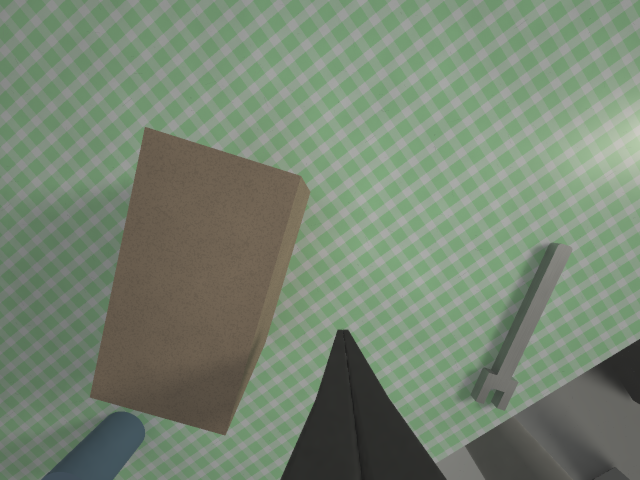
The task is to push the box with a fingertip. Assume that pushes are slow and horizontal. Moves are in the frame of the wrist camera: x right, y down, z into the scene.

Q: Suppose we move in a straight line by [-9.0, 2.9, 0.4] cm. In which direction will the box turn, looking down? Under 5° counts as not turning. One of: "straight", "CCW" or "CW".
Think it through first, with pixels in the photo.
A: The push goes from [342, 335] to [191, 380].
In the photo, it goes mostly left.
The center of mass is at [225, 271]. Projected to the push's height, it's at [193, 291].
The push's line passes below the center of mass.
Pushing left, below the center of mass, turns it clockwise.
Answer: CW

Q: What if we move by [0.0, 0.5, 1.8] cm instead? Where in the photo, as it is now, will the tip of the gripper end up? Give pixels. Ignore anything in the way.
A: [339, 331]

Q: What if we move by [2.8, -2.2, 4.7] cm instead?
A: [372, 282]
